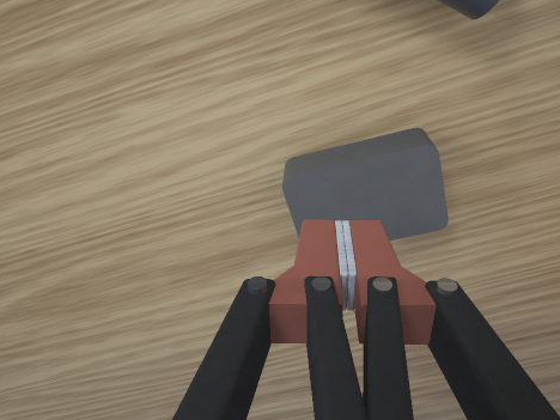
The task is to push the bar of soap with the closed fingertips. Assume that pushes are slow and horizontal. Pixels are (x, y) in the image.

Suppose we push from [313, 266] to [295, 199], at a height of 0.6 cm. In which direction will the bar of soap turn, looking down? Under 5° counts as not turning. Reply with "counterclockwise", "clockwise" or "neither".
clockwise

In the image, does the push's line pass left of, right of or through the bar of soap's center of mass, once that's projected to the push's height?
Left of it

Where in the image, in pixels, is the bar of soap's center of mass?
[364, 193]
